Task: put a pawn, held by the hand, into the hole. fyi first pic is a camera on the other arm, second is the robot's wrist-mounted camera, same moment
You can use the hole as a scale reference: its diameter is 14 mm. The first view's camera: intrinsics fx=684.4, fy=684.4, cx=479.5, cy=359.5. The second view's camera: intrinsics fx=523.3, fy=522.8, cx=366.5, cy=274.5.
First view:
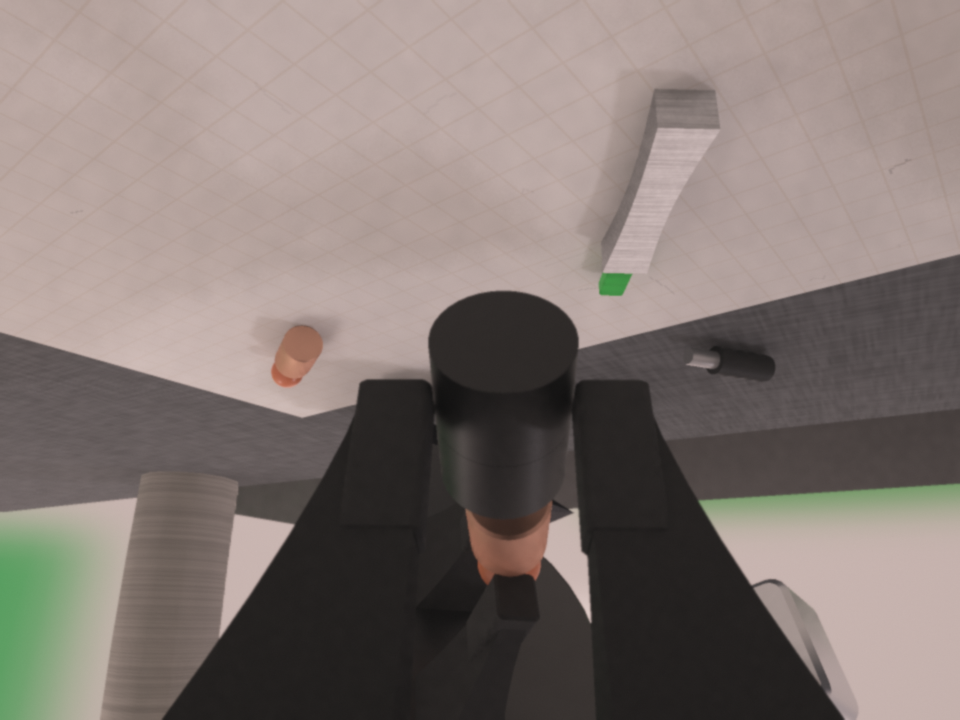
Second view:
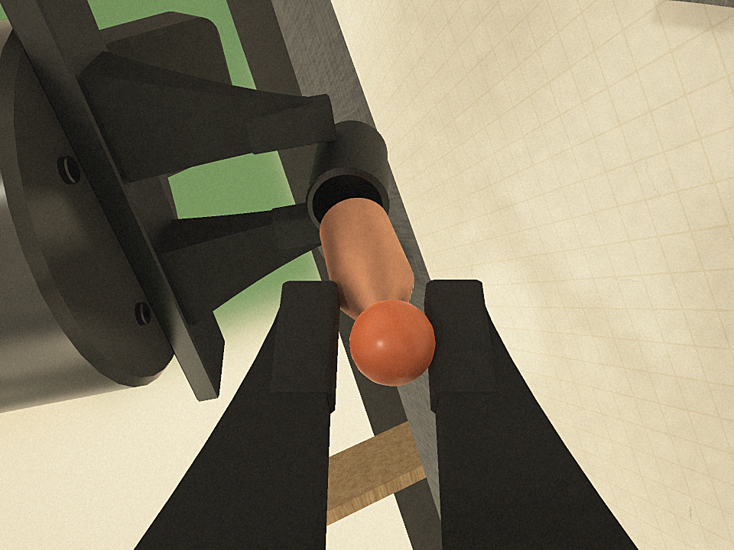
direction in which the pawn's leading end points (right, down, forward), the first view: [-0.04, -0.55, -0.83]

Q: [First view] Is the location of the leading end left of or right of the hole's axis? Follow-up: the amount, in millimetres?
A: 1 mm right

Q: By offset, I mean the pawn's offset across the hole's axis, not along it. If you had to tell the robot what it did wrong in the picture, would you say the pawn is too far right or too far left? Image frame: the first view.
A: I'd say it's too far right.
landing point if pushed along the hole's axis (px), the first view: (508, 456)
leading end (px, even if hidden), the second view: (354, 228)
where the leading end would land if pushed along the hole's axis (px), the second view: (356, 202)
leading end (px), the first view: (508, 496)
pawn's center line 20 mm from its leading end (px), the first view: (508, 541)

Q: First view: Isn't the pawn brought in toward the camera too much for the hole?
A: No

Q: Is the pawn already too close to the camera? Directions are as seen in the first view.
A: No

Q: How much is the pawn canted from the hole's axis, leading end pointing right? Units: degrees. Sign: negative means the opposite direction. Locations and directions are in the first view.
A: -1
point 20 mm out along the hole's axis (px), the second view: (342, 267)
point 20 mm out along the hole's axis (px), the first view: (502, 544)
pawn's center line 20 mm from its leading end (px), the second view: (376, 294)
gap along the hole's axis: 10 mm
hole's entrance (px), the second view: (347, 206)

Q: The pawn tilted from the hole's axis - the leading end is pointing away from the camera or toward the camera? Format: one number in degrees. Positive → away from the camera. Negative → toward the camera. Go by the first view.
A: -12

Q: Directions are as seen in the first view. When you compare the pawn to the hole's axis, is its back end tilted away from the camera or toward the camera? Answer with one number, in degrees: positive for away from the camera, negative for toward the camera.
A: 12
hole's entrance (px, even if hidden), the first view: (502, 467)

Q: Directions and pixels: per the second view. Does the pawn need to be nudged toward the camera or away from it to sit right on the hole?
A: Away from it

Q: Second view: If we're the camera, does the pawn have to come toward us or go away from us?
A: away from us

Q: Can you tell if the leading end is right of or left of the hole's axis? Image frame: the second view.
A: right

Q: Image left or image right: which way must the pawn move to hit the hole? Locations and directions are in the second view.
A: Image left
